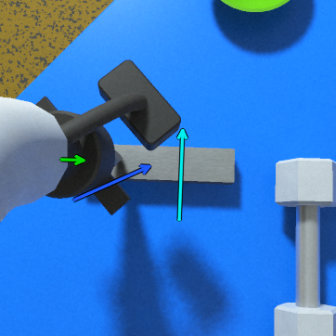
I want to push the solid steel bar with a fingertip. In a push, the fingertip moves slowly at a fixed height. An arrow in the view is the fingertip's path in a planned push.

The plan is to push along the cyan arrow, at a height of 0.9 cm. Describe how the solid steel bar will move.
It slides, and turns counterclockwise by about 40° (seen from above).

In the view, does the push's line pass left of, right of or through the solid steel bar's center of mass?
Right of it

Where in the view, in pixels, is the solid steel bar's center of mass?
(156, 164)

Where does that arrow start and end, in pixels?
From (179, 219) to (182, 130)
